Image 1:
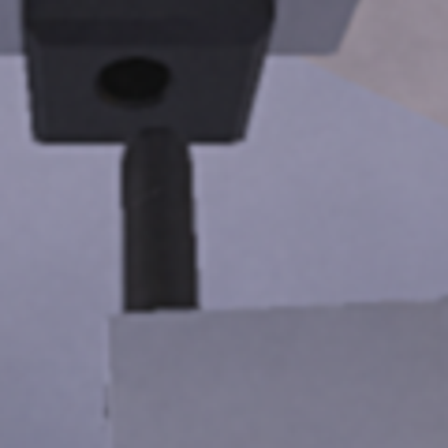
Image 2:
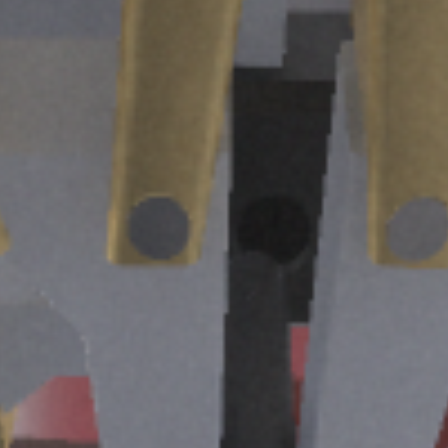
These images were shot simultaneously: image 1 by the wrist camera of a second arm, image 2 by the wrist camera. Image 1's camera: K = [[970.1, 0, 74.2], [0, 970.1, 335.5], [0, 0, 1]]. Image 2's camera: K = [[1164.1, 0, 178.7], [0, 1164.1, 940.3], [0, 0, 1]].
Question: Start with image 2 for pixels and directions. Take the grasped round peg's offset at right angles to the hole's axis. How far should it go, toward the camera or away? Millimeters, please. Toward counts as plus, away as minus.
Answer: -2.3 mm
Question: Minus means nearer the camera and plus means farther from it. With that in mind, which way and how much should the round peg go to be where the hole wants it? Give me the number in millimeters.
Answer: +2.3 mm
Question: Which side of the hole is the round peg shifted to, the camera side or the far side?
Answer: The camera side, 2.3 mm.
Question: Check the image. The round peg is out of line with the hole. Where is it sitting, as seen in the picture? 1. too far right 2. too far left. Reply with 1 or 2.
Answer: 2
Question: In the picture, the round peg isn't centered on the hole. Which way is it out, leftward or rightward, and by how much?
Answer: Leftward, 2.8 mm
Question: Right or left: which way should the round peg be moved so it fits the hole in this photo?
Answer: right
